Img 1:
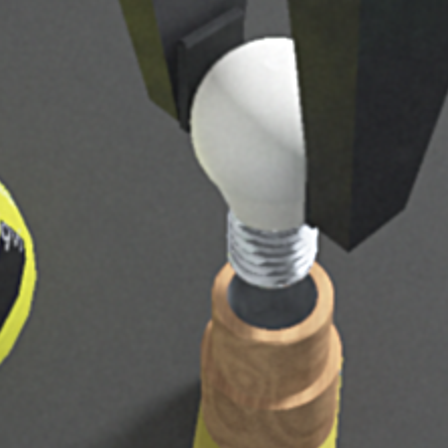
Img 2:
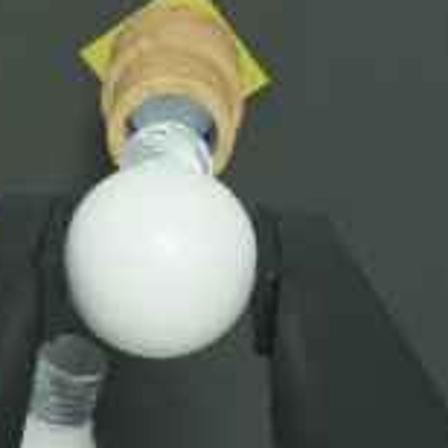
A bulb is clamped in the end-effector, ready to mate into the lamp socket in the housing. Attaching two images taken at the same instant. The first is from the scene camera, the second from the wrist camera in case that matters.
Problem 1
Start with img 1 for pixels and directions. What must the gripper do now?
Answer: It's lined up and straight, so push it straight in.
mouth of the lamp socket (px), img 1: (272, 293)
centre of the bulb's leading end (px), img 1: (271, 256)
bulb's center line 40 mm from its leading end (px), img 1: (277, 70)
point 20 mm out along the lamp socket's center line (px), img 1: (275, 210)
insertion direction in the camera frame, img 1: [-0.01, 0.76, 0.65]
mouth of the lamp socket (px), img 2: (170, 137)
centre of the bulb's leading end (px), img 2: (166, 163)
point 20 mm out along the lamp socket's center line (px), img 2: (167, 194)
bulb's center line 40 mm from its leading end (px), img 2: (157, 302)
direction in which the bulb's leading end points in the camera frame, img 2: [0.01, -0.44, 0.90]
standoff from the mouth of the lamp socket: 9.1 mm
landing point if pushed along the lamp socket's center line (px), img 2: (167, 138)
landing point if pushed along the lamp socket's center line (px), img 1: (270, 292)
